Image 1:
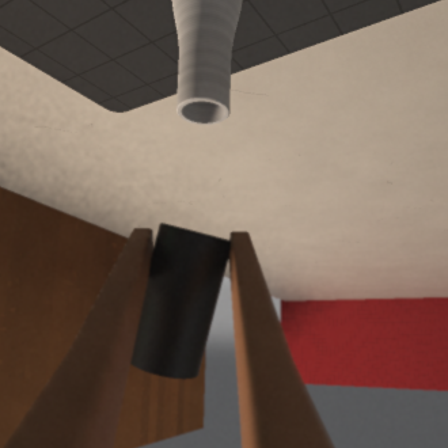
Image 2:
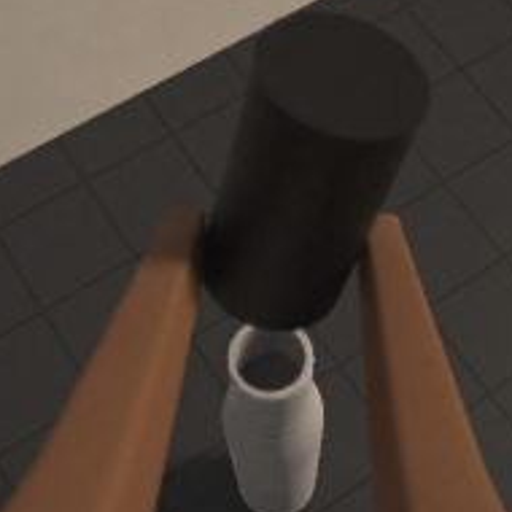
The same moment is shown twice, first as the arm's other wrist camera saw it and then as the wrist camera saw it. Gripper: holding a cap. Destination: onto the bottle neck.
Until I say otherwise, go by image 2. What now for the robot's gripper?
Tilt the cap's back end 14 deg to the left and 13 deg nearer to the camera, pivoting on its leading end. Move the cap 0.6 mm to the left and 1.1 mm nearer to the camera. Then slide it straight on.
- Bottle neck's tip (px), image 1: [203, 112]
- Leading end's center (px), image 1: [196, 231]
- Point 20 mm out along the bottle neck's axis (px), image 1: [200, 201]
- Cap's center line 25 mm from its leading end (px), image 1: [167, 347]
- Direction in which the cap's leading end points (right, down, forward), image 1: [0.25, -0.97, -0.04]
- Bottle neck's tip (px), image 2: [270, 357]
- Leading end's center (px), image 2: [271, 272]
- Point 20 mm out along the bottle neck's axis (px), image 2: [267, 303]
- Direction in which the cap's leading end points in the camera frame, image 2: [-0.26, 0.59, 0.77]
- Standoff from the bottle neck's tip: 26.3 mm
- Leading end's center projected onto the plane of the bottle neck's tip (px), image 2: [274, 349]
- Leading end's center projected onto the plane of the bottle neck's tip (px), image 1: [200, 115]
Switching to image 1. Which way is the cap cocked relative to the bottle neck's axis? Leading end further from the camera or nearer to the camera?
Nearer
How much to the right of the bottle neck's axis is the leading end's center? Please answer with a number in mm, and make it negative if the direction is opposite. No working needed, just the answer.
-0.5
